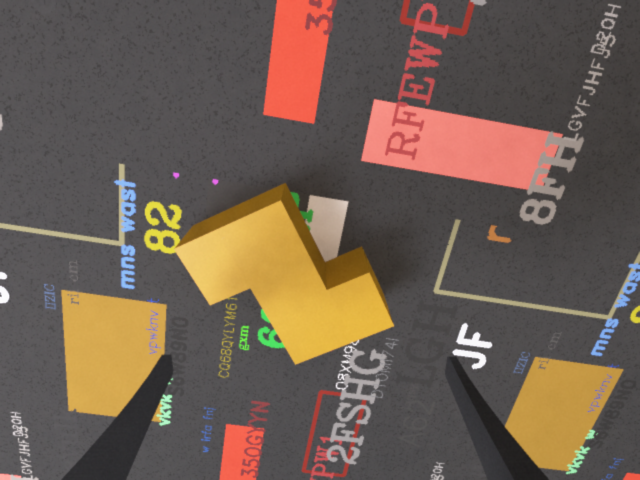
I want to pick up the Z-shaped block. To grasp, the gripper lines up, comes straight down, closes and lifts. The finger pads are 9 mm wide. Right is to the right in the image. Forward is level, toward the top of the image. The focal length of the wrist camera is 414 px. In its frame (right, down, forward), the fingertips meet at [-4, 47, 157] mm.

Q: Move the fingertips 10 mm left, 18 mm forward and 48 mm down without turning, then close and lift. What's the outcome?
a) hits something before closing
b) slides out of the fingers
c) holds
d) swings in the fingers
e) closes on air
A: c

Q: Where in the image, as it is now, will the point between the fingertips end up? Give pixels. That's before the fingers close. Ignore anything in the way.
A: [288, 266]

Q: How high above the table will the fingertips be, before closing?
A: 11 mm
